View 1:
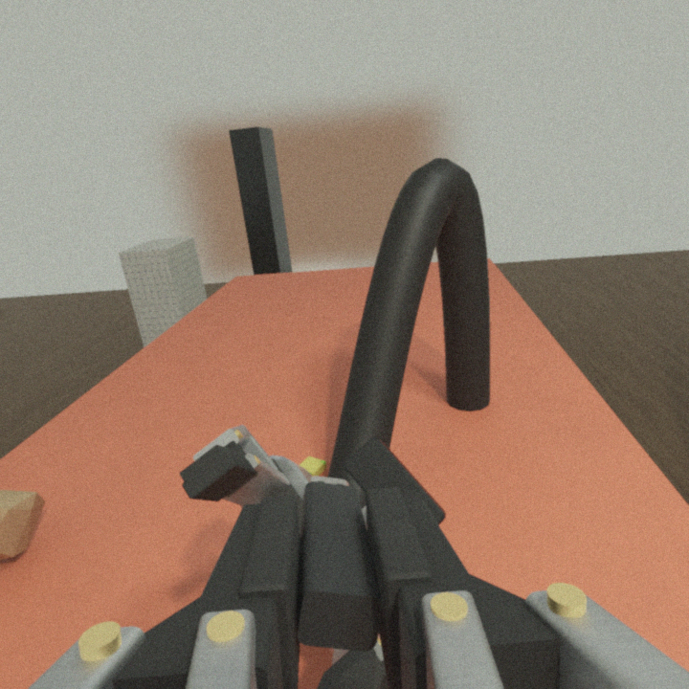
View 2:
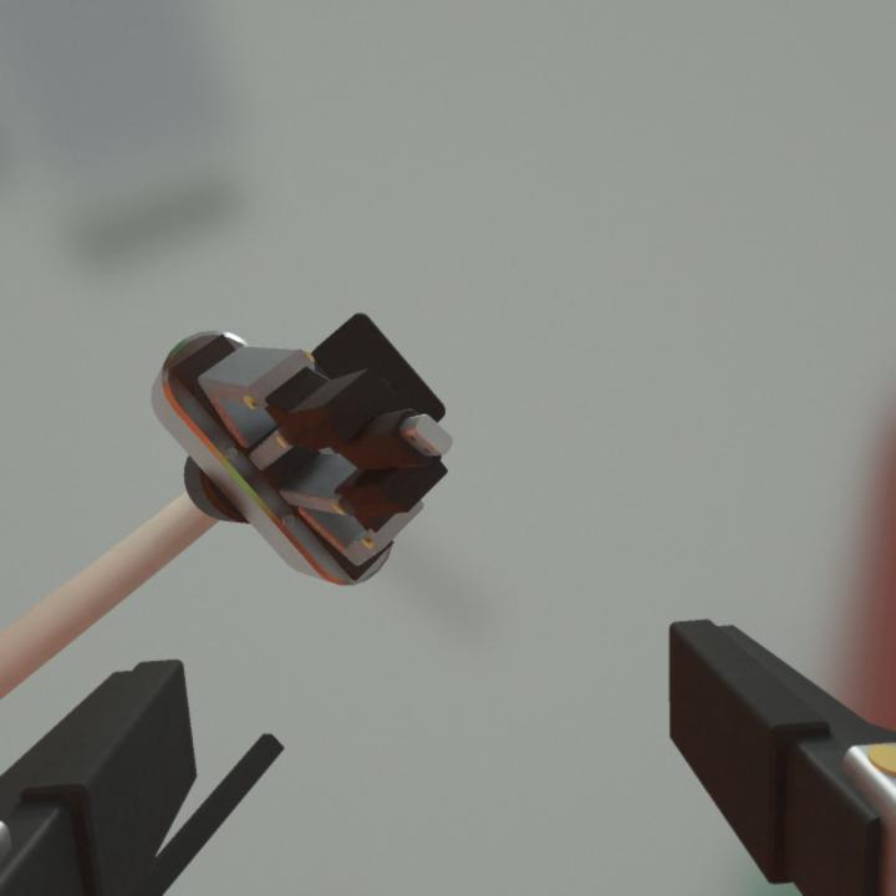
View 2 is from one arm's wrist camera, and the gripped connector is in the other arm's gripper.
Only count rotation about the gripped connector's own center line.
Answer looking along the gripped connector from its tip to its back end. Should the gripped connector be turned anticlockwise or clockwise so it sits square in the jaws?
clockwise
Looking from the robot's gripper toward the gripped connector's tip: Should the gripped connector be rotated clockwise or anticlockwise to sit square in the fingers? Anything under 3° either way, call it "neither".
anticlockwise
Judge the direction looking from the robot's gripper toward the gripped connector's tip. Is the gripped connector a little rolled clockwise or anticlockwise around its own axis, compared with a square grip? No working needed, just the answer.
clockwise
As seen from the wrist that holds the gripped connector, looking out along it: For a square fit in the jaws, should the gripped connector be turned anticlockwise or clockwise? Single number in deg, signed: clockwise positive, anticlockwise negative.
-13
